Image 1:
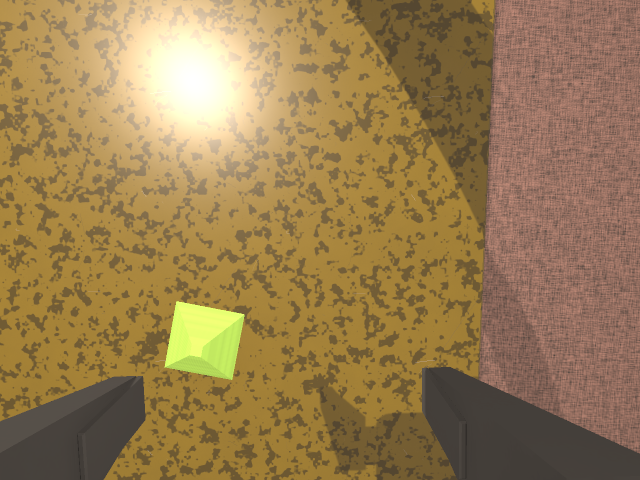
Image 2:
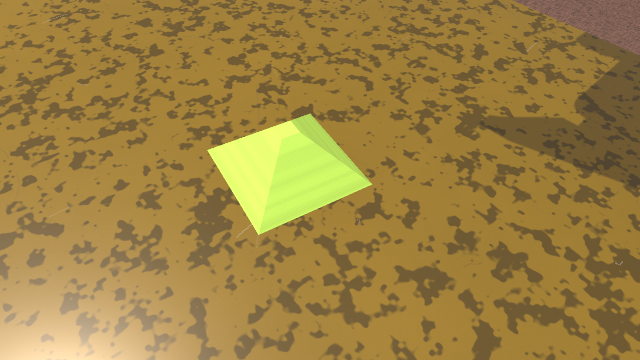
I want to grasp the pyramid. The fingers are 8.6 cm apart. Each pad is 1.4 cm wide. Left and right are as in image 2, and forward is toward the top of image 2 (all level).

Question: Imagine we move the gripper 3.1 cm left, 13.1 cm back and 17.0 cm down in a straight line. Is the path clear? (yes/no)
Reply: yes
